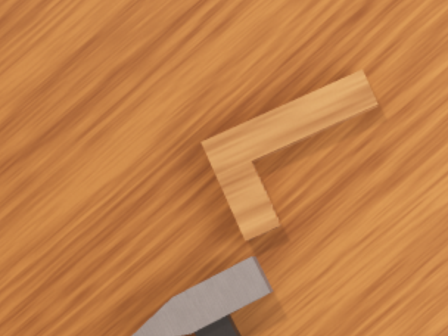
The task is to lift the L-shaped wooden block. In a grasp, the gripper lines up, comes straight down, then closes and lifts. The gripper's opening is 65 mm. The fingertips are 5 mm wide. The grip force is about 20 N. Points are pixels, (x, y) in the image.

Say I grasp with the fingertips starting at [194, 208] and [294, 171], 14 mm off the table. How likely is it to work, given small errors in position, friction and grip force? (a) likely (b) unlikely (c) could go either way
c
